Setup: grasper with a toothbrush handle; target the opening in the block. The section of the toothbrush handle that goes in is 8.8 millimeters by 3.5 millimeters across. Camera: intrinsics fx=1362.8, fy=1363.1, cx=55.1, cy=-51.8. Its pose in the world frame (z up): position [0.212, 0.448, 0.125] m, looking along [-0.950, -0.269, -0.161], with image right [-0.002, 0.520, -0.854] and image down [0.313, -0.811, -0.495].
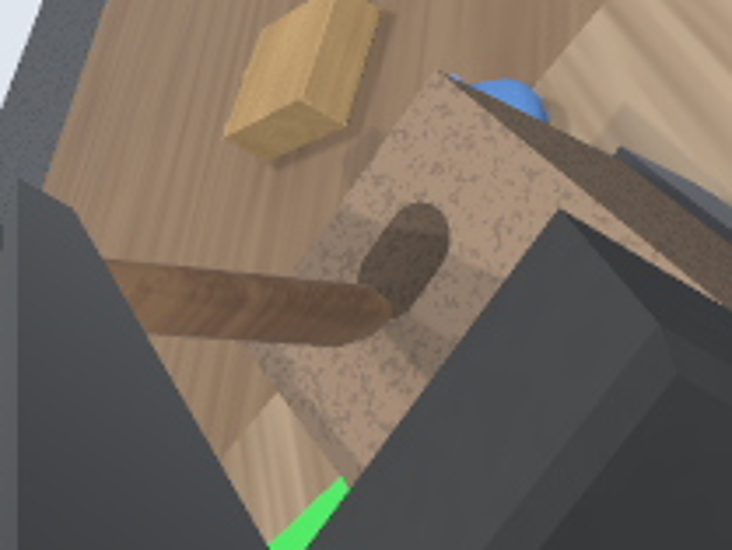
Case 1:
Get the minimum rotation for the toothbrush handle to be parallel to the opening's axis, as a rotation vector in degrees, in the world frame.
[-9, -1, 4]

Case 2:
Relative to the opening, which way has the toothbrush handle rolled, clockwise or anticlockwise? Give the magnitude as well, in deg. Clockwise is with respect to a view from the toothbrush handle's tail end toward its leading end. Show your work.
Across its leading end, its midline runs from (372, 310) to (381, 326)
Matched to the opening, that would run from (371, 312) to (382, 324)
So it's rolled about 16° clockwise
So: Clockwise, 16 degrees

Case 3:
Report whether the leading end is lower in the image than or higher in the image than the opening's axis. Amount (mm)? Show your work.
Leading end at (376, 318), opening at (402, 260)
Gap along the axis ≈ 0.6 mm
Pushed straight in, it lands at (380, 319)
Its miss has a component of 63.1 px toward the bottom of the picture
Scale that way ≈ 9.3 px/mm
Offset = 63.1 / 9.3 = 6.8 mm
So: Lower, 6.8 mm

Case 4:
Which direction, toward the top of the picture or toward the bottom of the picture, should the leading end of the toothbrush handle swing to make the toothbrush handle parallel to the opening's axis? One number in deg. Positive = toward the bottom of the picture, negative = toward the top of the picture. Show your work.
Leading end at (376, 318)
20 mm back along its center line: (235, 306)
If it were straight, that would be at (250, 278)
The difference has a component of 32.1 px toward the bottom of the picture
At about 10.09 px/mm, that's 32.1 / 10.09 = 3.2 mm
Its tail end leans asin(3.2 / 20) = 9° that way, so its leading end points toward the top of the picture
So: 9

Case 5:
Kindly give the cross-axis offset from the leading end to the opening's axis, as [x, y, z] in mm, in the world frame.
[-2.5, 6.3, 0.9]

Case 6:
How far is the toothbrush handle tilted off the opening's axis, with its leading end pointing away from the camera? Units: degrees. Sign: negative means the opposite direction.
-4

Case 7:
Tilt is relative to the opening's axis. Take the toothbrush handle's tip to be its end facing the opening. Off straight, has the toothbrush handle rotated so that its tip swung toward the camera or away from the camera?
Toward the camera

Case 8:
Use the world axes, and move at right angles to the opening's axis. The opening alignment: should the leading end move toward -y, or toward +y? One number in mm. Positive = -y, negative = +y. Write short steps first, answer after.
Move toward the bottom of the picture ≈ -6.8 mm, along [0.44, -0.88, -0.17]
Move further from the camera ≈ -0.7 mm, along [-0.80, -0.47, 0.37]
y: -6.8 × -0.88 + -0.7 × -0.47 = 6.3 mm
So: -6.3

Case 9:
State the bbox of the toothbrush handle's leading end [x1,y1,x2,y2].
[361, 300, 392, 336]

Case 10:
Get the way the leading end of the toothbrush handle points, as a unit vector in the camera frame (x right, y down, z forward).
[0.84, 0.20, 0.51]

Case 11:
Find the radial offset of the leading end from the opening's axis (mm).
6.8 mm
